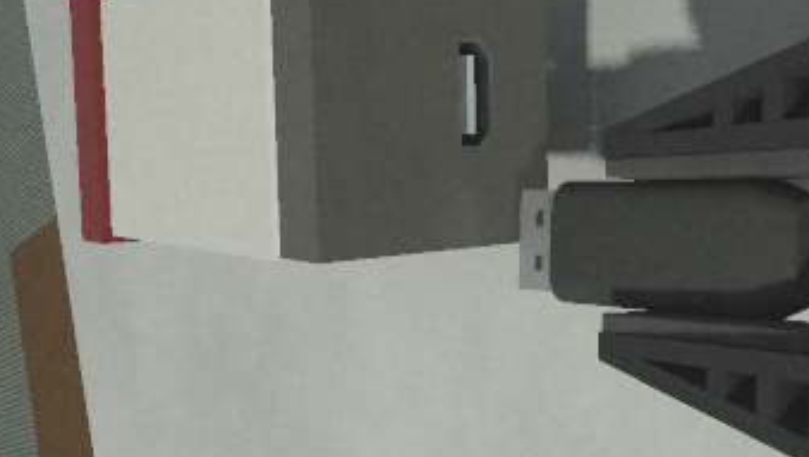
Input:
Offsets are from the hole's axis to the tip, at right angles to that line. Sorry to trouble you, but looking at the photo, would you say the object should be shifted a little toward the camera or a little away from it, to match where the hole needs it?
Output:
toward
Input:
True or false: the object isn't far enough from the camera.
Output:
False
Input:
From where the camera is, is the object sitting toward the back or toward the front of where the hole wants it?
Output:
back
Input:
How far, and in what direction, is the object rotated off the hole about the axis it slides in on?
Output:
6 degrees clockwise
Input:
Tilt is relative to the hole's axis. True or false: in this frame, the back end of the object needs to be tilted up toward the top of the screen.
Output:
False
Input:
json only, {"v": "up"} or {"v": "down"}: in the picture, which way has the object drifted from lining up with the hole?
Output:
{"v": "down"}
